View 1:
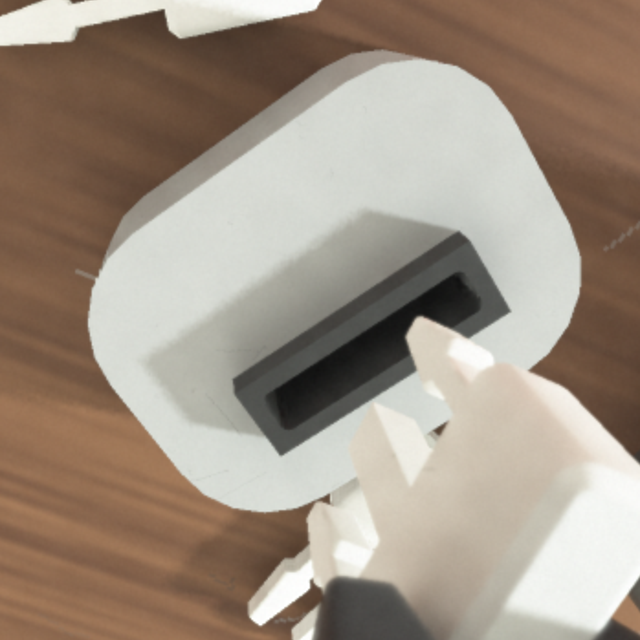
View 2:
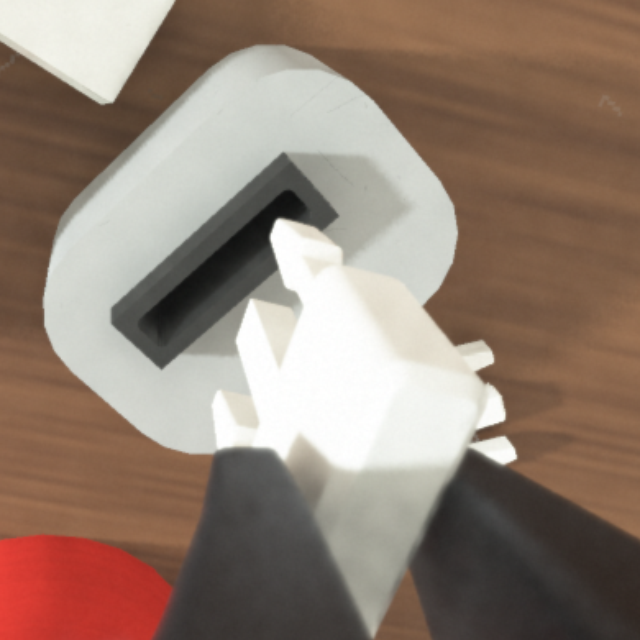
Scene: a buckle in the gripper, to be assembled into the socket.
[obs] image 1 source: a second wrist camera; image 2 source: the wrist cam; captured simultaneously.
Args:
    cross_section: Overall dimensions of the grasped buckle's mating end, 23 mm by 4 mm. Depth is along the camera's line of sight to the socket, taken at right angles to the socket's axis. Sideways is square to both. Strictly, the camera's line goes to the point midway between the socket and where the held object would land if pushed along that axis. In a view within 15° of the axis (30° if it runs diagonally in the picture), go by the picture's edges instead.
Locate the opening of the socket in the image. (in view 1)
(371, 353)

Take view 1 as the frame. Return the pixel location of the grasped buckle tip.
(379, 431)

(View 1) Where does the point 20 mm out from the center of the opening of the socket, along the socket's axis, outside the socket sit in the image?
(409, 431)

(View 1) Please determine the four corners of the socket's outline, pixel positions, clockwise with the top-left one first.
(260, 398), (462, 267), (485, 307), (285, 433)

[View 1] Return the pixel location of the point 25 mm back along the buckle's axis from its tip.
(447, 589)

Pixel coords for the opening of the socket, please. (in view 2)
(222, 271)

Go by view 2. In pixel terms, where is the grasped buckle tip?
(262, 322)

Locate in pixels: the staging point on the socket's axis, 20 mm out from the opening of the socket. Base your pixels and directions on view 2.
(248, 348)

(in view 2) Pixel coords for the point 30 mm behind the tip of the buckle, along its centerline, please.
(335, 513)

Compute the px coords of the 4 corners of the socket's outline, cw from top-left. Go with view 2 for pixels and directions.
(133, 324), (288, 186), (315, 215), (162, 350)

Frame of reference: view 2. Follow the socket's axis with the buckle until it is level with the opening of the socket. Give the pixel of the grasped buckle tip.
(238, 259)

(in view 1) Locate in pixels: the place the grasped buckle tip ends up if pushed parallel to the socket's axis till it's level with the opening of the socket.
(351, 364)

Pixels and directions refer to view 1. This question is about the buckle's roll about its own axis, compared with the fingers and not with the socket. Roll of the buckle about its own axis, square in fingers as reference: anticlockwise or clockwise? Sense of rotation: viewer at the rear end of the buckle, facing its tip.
Clockwise

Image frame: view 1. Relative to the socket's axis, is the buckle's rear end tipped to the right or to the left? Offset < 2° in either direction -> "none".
none

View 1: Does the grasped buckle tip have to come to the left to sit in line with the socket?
No

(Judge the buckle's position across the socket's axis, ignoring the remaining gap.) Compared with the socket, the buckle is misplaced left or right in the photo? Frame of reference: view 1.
Left

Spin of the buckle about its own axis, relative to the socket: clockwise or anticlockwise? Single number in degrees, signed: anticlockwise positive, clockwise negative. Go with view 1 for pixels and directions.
+31

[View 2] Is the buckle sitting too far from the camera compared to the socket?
No

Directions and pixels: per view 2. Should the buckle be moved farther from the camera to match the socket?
Yes

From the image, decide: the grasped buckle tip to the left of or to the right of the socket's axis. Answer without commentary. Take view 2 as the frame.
Right
